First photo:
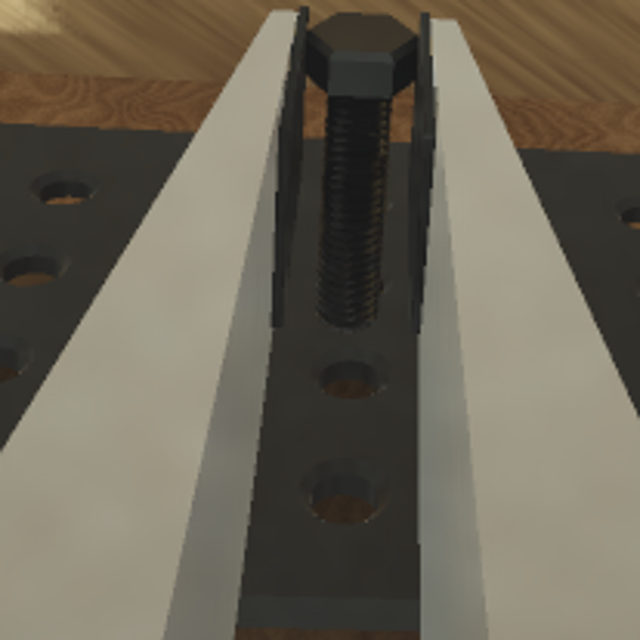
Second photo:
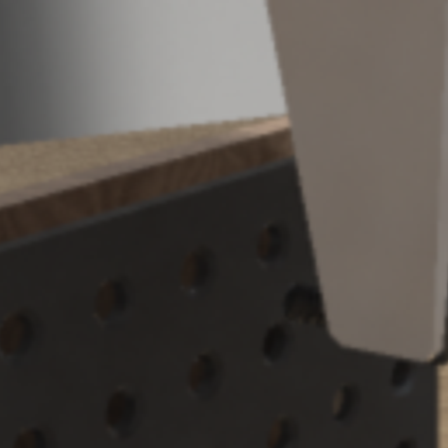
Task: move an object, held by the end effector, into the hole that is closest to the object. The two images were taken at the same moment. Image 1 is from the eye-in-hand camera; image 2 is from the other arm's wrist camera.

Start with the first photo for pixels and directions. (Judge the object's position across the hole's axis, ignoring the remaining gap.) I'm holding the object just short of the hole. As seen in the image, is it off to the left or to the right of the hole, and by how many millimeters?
To the left, 0.8 mm

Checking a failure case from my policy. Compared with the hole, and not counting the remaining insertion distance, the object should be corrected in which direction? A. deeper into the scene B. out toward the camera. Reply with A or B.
B

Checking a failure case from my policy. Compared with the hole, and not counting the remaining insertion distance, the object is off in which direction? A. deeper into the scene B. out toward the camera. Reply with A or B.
A
